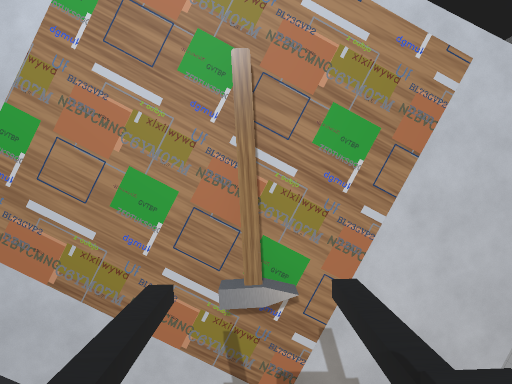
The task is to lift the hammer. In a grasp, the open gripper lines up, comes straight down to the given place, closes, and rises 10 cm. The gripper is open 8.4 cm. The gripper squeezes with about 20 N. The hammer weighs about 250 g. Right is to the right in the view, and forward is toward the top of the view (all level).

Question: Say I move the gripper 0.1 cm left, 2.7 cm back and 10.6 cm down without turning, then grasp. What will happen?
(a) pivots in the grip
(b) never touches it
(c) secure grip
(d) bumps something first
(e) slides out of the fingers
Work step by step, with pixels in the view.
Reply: Open fingertips: [212, 262] and [291, 260]
Their height above the table: 0.7 cm
Way in: clear.
The fingers overlap it by 0.8 cm from their tips.
Width at the pads: 1.8 cm
Once gripped, the pads press on it head-on.
Weight: about 250 g
Center of mass: [250, 272], 1.1 cm horizontally from the middle of where it's gripped
The pads can hold that.
Answer: c
